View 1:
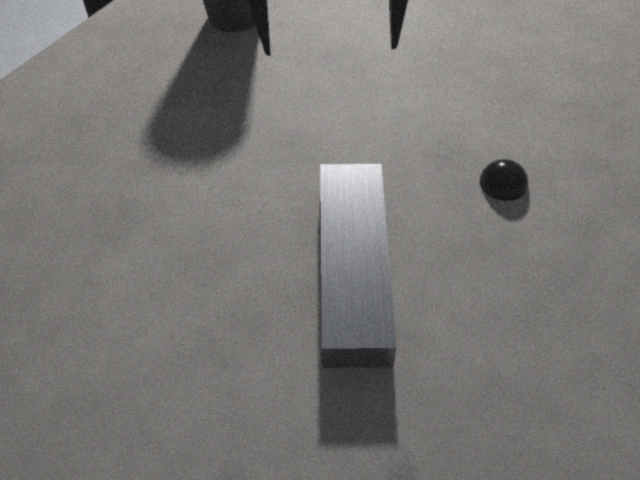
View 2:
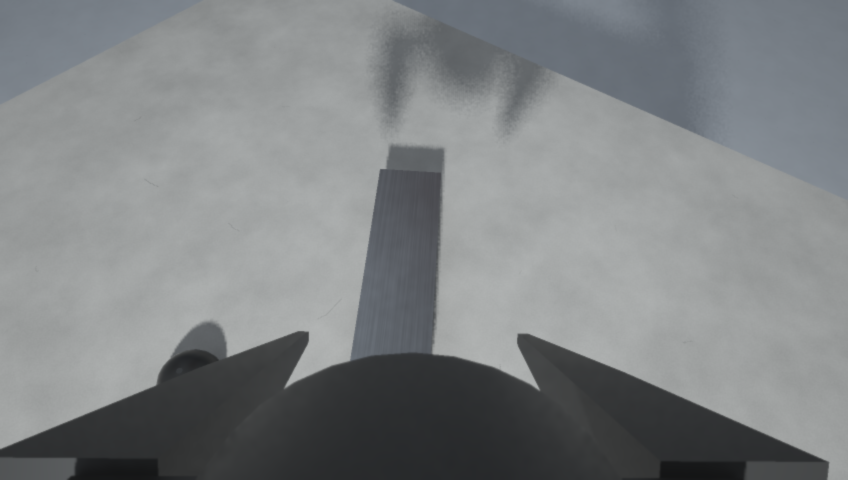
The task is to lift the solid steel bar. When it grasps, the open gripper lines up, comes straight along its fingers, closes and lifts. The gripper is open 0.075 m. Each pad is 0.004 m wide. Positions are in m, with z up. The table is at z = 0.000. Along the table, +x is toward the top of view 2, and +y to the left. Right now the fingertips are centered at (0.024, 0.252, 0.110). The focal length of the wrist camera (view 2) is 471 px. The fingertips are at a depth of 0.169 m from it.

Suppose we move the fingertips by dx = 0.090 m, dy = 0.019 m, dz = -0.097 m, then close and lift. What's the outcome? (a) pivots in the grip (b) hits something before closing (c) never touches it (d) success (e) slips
d

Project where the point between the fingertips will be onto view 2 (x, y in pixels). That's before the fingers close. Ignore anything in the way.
(384, 264)

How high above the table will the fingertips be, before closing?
0.013 m
